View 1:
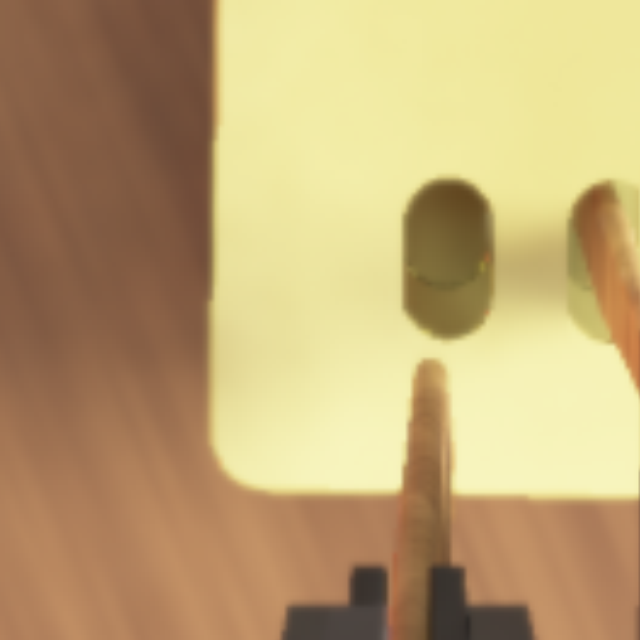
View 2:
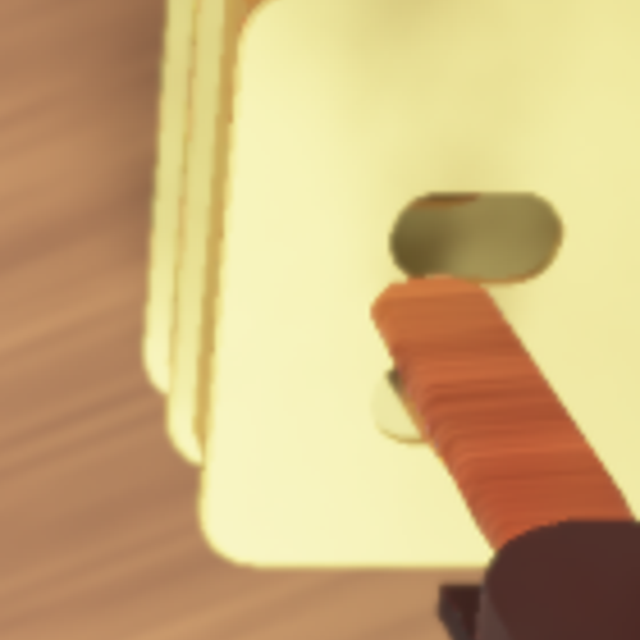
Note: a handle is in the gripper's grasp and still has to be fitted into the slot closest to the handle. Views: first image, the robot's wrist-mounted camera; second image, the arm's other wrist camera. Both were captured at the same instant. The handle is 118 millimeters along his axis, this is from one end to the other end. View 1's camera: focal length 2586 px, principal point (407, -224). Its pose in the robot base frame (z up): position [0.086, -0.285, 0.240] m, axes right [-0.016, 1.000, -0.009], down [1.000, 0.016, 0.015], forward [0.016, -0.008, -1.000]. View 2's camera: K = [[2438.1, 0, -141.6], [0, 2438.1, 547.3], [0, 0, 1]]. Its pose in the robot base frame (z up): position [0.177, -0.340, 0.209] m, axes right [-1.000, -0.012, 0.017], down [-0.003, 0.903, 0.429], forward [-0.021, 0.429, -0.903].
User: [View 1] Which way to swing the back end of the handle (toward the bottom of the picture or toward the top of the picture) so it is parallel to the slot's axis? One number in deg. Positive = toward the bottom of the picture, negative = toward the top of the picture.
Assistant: -3
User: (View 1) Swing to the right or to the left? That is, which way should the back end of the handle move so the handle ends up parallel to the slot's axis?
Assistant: Right
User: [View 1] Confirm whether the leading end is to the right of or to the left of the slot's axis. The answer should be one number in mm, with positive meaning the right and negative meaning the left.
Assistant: -1.0
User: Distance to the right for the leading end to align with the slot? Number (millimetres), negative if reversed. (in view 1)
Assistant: 1.0
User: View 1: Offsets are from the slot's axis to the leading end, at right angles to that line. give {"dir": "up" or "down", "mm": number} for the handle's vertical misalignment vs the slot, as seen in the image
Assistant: {"dir": "down", "mm": 7.4}
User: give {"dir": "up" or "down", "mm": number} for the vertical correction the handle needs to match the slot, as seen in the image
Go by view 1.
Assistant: {"dir": "up", "mm": 7.4}
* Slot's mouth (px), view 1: (448, 258)
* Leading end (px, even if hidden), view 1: (435, 397)
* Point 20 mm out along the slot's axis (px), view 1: (450, 315)
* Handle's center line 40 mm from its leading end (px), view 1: (419, 605)
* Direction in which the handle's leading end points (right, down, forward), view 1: [0.03, -0.06, 1.00]
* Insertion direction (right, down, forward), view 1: [0.01, -0.02, 1.00]
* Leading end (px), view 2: (420, 289)
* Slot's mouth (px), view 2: (476, 238)
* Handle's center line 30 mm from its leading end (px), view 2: (514, 449)
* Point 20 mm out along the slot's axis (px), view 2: (550, 332)
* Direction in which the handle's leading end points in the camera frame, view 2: [0.03, -0.41, 0.91]
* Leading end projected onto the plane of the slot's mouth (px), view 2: (377, 226)
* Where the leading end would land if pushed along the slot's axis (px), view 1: (435, 352)
